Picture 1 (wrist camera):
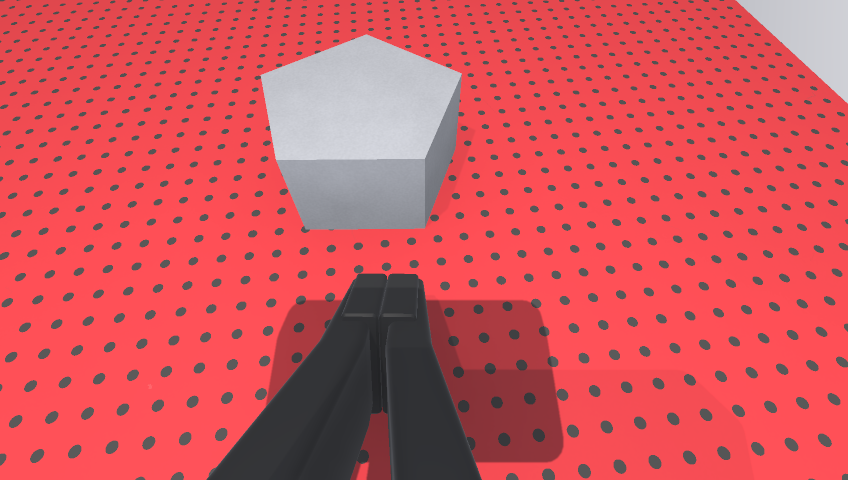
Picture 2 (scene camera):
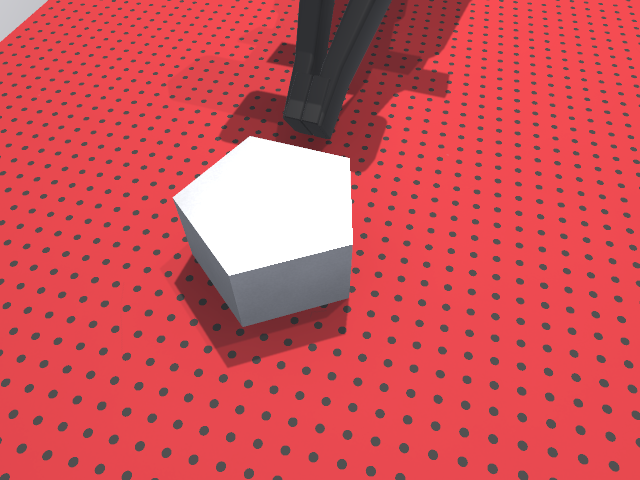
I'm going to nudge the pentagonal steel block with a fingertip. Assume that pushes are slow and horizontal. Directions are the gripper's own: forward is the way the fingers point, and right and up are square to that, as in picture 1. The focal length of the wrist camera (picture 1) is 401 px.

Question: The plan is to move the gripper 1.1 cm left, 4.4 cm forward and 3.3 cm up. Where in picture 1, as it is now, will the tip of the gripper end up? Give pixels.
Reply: [365, 168]

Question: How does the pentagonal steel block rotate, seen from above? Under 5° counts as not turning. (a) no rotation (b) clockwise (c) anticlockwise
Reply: a

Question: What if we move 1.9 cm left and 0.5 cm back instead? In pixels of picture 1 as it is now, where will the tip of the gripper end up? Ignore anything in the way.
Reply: [312, 327]
